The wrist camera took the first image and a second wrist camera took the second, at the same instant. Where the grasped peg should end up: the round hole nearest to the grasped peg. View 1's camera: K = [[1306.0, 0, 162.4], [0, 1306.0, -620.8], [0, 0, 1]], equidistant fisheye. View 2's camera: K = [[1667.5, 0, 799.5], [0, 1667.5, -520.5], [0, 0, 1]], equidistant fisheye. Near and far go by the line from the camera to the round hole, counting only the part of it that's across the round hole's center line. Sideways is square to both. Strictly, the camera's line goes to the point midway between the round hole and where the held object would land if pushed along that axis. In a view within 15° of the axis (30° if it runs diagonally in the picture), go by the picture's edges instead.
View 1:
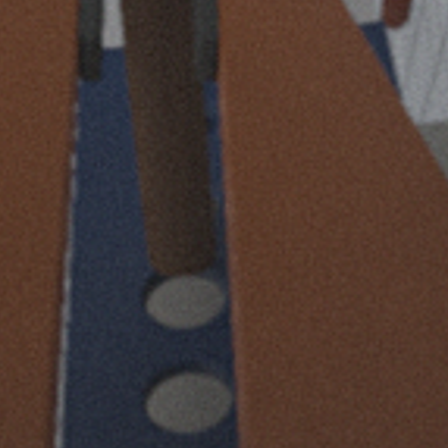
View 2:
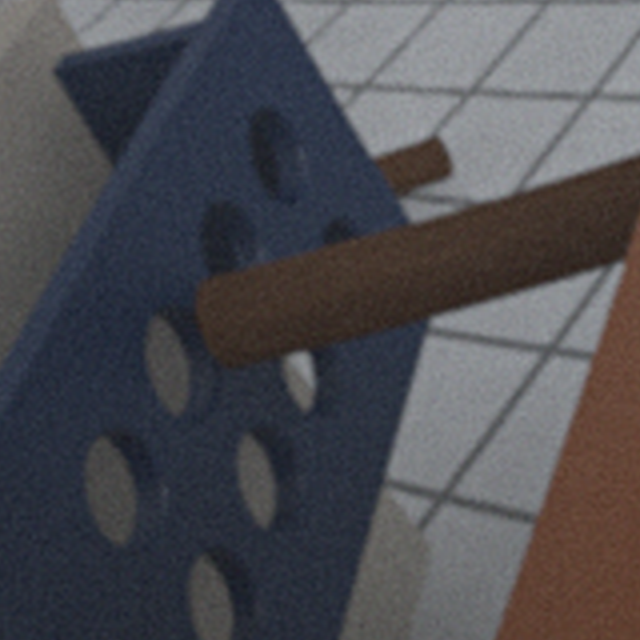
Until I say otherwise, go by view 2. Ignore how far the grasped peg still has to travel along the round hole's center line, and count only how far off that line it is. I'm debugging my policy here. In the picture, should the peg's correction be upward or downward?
Downward
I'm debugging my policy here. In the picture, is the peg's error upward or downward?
Upward
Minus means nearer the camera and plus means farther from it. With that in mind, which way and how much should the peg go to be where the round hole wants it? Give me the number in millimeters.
-3 mm
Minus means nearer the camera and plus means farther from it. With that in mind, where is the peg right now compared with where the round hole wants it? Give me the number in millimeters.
+3 mm
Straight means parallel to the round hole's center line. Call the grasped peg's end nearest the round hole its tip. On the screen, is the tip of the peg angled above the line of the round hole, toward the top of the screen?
No
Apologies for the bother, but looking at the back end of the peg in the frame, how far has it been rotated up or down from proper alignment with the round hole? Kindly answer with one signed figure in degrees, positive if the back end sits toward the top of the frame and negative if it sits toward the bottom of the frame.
+4.1°
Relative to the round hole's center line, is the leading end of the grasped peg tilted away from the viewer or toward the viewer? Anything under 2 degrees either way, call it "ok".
Toward
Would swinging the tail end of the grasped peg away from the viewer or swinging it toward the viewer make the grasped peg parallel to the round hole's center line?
Toward
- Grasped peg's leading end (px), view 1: [182, 254]
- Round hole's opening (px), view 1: [184, 293]
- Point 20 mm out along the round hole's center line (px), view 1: [166, 189]
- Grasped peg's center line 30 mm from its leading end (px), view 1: [162, 54]
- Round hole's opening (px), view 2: [184, 363]
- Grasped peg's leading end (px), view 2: [220, 324]
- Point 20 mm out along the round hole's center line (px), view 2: [402, 326]
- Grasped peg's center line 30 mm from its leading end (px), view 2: [565, 228]
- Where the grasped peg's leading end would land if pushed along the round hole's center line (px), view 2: [200, 327]
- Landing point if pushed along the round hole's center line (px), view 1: [184, 263]
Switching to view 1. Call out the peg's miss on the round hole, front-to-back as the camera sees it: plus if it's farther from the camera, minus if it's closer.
+4 mm
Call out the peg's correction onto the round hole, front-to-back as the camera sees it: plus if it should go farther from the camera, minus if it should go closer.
-4 mm
